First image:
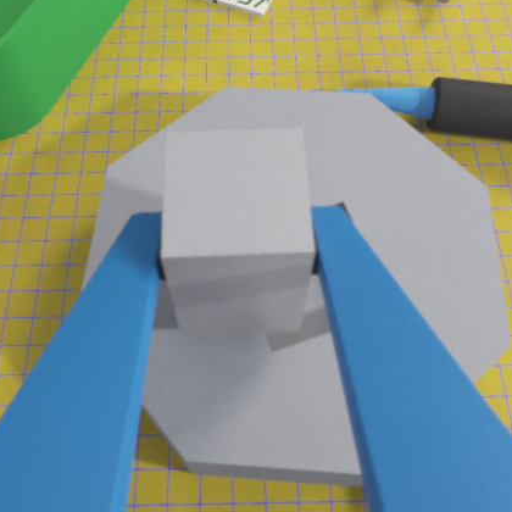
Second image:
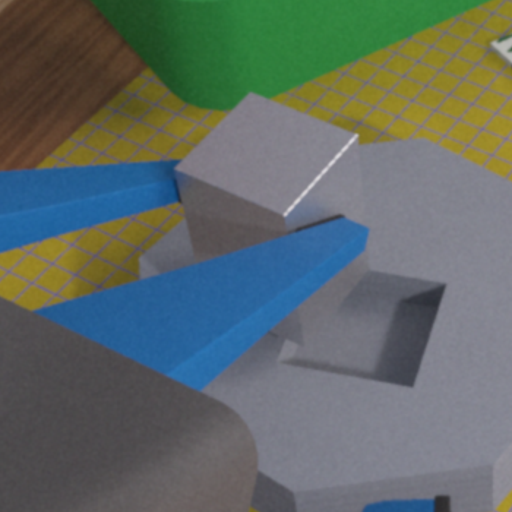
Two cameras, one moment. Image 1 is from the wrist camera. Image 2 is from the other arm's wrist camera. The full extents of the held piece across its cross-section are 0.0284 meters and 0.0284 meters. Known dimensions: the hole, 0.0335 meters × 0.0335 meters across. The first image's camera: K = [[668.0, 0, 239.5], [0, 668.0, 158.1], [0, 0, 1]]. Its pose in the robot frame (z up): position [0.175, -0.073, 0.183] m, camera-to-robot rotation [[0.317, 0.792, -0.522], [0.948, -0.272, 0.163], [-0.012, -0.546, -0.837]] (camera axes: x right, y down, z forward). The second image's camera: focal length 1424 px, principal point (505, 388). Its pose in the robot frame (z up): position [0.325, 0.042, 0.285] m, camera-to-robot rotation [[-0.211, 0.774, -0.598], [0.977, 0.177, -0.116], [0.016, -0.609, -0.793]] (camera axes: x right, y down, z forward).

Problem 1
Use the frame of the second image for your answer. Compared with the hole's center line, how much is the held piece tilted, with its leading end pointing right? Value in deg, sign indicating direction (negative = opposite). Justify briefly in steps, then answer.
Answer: Leading end at (288, 285)
30 mm back along its center line: (274, 196)
If it were straight, that would be at (274, 196)
The difference has a component of 0.0 px right
At about 4.5 px/mm, that's 0.0 / 4.5 = 0.0 mm
Its upper end leans asin(0.0 / 30) = 0° that way
=> 0
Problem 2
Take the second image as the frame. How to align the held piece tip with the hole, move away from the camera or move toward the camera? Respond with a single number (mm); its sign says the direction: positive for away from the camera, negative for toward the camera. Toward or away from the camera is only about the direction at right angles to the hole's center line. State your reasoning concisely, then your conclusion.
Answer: The second image: leading end at (288, 285), hole at (363, 322)
The first image: leading end at (238, 277), hole at (309, 271)
Let g be the gap along the axis, d the offset away from the second image's camera, and s the offset to the right in the second image
s ≈ -16.9 mm
In the second image it looks 10.5 mm out along the axis: 0.65 g + 0.76 d + 0.03 s = 10.5
In the first image it looks -17.1 mm across the axis (right is positive): -0.8 d + 0.6 s = -17.1
Solving: g = 6.8 mm, d = 8.7 mm
=> -8.7
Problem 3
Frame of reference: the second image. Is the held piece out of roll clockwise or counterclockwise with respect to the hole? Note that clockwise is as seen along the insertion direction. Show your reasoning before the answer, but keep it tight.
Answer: Across its leading end, its midline runs from (239, 263) to (337, 307)
Matched to the hole, that would run from (231, 275) to (344, 295)
So it's rolled about 16° clockwise
=> Clockwise
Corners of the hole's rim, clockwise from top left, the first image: (229, 235), (343, 201), (395, 310), (271, 352)
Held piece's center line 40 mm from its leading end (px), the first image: (236, 198)
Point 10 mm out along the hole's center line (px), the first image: (312, 255)
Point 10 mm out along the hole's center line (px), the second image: (360, 294)
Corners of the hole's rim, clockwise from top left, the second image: (317, 261), (447, 283), (413, 387), (276, 362)
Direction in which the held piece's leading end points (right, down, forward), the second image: [-0.02, 0.61, 0.79]
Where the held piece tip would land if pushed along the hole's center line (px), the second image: (290, 303)
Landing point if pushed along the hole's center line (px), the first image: (239, 287)
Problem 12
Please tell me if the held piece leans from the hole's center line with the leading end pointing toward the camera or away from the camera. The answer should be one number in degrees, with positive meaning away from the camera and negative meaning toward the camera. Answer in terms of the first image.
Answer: 0
